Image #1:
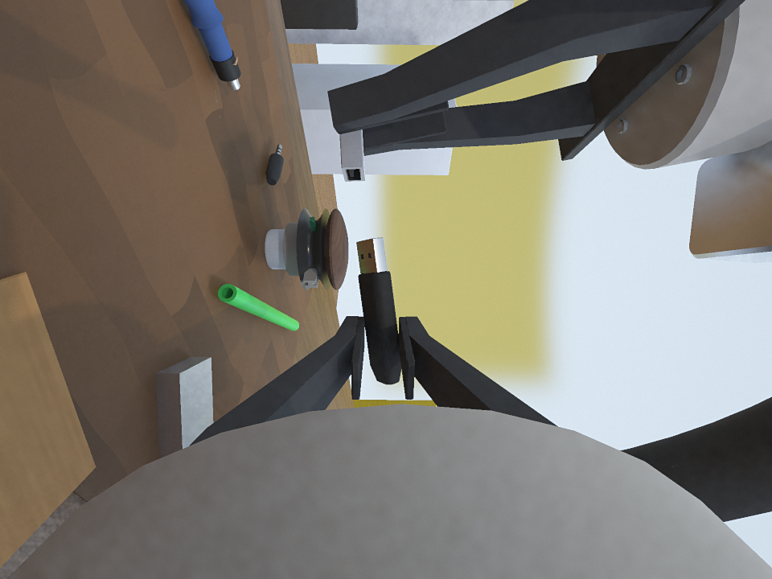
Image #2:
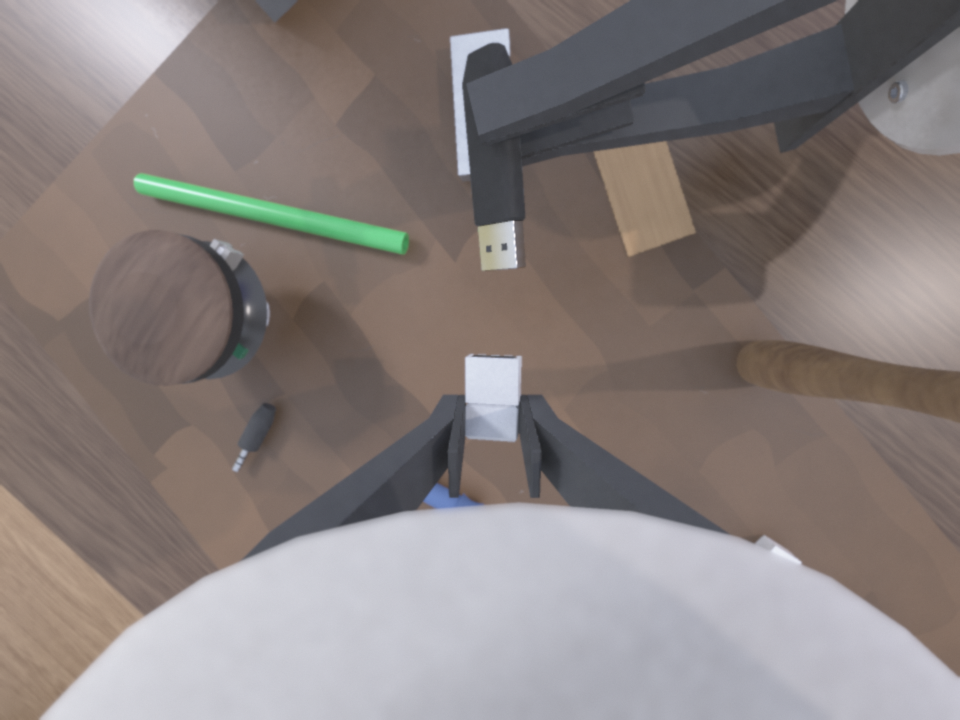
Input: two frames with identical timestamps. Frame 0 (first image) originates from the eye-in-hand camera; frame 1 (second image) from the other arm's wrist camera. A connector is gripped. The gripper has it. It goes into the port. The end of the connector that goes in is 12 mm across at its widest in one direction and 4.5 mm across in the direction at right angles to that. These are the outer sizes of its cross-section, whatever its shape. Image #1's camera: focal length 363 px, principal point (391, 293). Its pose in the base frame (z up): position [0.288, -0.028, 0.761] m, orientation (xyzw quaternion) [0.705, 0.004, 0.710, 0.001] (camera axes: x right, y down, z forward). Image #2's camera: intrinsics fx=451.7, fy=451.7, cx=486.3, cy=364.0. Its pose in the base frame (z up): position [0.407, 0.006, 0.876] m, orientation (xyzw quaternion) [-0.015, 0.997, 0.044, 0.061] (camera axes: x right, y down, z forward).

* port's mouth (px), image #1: (353, 174)
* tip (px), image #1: (369, 239)
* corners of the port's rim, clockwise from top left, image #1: (345, 169), (359, 168), (361, 179), (348, 180)
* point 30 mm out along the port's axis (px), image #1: (358, 256)
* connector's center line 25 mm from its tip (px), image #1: (378, 308)
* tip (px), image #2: (503, 269)
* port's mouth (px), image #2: (494, 356)
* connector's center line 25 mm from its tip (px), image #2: (495, 170)
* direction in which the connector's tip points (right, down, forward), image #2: [0.09, 0.97, 0.21]
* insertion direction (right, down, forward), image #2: [-0.02, 0.99, 0.15]
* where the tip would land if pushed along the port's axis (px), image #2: (501, 359)
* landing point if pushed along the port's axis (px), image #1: (365, 171)
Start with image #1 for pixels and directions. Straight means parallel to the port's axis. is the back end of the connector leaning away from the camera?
yes
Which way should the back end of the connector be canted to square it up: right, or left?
It should be canted left.
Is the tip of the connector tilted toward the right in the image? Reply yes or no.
no
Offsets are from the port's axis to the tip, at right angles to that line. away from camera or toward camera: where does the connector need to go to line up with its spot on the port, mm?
away from camera, 2.8 mm
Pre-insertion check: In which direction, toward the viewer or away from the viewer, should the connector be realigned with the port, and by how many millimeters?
Away from the viewer, 2.8 mm
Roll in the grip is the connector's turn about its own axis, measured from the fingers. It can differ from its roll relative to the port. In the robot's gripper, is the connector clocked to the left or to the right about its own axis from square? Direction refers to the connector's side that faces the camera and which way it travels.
right
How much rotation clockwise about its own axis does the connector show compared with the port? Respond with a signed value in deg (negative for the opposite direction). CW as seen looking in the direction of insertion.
31
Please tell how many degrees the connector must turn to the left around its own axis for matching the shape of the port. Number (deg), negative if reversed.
31
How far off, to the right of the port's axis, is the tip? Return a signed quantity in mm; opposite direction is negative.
4.3
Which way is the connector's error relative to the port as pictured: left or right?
Right
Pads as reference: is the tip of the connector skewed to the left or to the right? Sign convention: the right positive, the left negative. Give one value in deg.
-8
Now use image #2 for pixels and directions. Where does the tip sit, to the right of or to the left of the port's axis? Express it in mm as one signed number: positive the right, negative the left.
2.1
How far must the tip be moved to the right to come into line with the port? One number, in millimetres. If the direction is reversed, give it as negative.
-2.1
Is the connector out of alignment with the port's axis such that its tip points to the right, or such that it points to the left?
right
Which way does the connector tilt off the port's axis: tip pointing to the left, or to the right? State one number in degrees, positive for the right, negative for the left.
6
